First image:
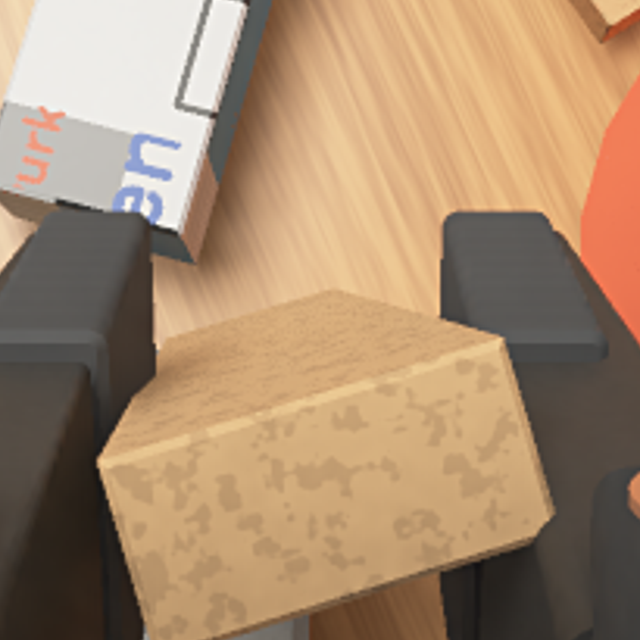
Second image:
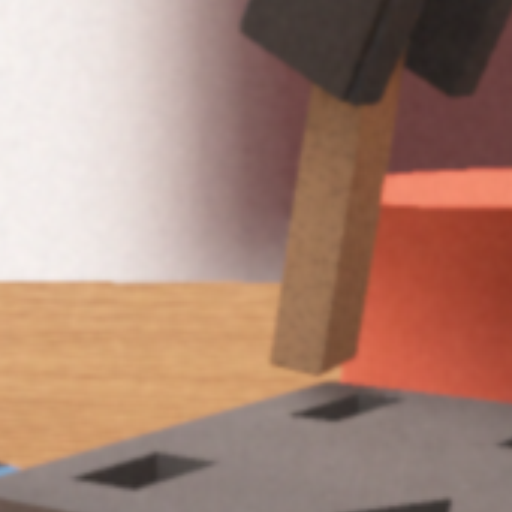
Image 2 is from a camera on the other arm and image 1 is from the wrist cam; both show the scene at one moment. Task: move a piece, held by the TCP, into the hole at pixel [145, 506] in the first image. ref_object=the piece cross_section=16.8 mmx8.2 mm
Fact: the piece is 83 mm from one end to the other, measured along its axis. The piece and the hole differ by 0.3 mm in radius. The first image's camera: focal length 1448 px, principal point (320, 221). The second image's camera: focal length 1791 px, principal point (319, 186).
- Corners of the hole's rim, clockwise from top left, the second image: (285, 415), (357, 393), (407, 399), (335, 422)
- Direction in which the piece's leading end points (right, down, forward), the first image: [-0.07, 0.02, 1.00]
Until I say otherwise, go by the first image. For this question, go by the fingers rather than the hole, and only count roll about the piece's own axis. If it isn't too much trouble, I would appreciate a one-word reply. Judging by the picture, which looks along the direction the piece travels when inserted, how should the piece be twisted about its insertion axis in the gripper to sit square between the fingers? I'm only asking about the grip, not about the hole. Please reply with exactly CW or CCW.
CW
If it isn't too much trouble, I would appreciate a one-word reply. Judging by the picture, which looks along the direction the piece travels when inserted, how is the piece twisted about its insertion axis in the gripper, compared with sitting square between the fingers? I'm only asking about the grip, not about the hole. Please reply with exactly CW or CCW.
CCW
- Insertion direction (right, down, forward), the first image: [0.00, 0.19, 0.98]
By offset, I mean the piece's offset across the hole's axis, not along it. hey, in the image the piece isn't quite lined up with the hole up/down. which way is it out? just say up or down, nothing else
up
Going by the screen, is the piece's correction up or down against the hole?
The correction is down on the screen.
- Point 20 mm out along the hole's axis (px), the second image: (344, 268)
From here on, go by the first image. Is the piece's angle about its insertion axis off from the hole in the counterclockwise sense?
Yes.
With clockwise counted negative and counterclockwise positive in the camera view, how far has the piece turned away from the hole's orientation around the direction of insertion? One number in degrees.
+16.9°
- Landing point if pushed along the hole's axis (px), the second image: (314, 383)
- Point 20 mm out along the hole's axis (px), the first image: (117, 507)
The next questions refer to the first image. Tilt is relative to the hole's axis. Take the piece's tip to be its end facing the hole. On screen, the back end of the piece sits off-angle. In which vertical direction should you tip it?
Up
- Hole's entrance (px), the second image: (347, 407)
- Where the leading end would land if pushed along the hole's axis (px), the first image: (263, 356)
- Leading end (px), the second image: (313, 362)
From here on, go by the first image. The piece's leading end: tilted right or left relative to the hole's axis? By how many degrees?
4.2° left
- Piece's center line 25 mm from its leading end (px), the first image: (272, 375)
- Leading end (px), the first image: (262, 353)
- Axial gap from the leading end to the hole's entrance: 3 mm
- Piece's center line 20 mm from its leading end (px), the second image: (333, 234)
